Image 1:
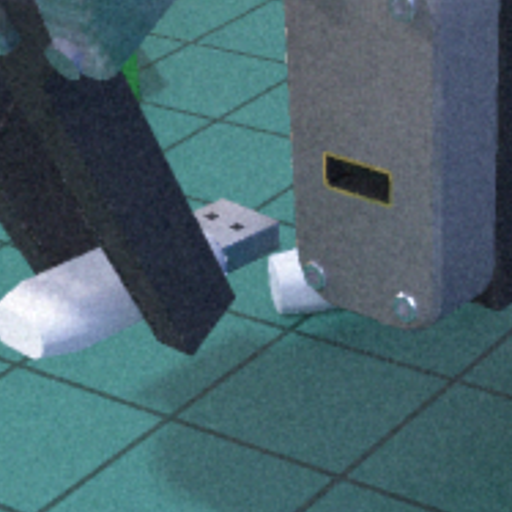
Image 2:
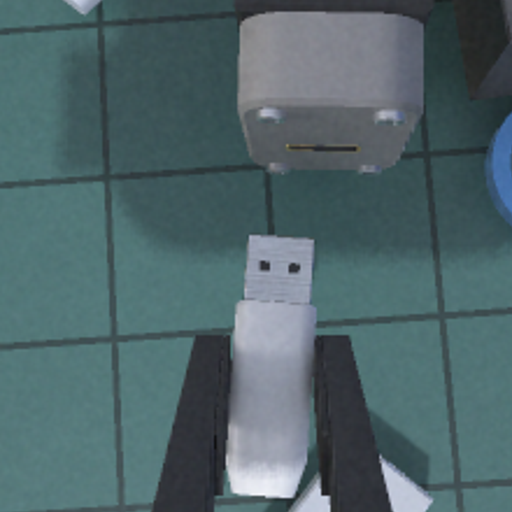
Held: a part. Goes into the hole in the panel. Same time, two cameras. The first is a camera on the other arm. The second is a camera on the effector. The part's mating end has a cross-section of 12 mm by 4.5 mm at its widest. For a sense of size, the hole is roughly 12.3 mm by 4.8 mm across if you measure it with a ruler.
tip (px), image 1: (252, 223)
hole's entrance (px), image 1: (357, 179)
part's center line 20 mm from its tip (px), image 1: (153, 268)
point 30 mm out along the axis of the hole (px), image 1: (223, 254)
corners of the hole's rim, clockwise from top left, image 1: (325, 154), (389, 174), (390, 204), (326, 184)
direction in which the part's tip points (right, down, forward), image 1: [0.70, -0.44, 0.56]
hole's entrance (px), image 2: (323, 148)
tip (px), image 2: (281, 237)
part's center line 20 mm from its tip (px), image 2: (273, 348)
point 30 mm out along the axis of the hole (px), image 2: (320, 314)
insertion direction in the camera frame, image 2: [0.02, -0.99, 0.16]
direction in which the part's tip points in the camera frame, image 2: [0.07, -0.98, 0.19]
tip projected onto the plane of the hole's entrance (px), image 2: (283, 150)
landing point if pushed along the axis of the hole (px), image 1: (321, 184)
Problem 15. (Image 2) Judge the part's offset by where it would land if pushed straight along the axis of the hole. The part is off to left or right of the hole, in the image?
Left
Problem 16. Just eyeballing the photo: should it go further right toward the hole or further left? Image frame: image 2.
It should go further right.
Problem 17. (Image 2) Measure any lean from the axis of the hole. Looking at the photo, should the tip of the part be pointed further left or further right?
It should be pointed further left.
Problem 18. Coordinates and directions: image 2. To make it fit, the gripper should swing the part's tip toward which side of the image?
Left
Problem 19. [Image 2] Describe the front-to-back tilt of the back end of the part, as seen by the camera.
Leaning toward the camera
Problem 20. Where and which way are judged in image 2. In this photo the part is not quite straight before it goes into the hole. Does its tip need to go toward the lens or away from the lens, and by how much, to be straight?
Toward the lens, 2°
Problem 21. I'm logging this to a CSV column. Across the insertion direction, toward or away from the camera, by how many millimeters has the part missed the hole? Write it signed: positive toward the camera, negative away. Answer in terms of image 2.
-3
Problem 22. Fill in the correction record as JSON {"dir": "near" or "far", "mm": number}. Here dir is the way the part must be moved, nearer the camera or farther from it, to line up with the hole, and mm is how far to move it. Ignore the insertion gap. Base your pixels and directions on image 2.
{"dir": "near", "mm": 3}
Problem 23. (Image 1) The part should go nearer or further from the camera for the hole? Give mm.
Nearer, 7 mm.
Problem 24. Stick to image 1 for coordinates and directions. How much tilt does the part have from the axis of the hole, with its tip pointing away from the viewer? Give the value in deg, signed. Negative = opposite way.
-1
